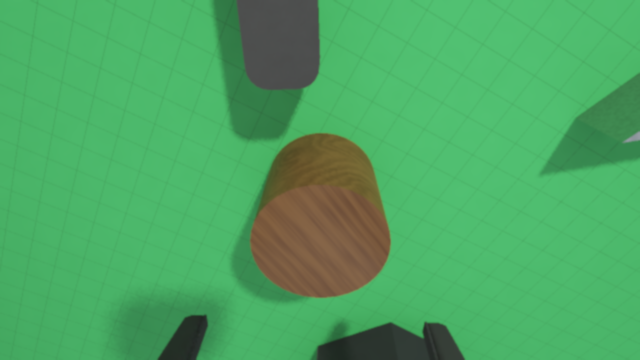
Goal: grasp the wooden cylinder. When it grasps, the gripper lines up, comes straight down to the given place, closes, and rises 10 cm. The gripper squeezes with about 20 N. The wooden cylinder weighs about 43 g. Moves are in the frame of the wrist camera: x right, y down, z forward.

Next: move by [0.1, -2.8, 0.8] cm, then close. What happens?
It's held firmly, and lifts cleanly.

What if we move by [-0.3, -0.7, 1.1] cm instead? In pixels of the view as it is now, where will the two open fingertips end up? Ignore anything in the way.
[208, 288] and [405, 294]

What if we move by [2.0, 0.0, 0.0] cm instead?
[271, 319] and [487, 326]

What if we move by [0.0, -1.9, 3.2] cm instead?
[232, 243] and [400, 248]

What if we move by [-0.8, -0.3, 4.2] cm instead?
[218, 274] and [377, 279]

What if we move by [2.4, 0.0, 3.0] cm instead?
[290, 291] and [462, 296]
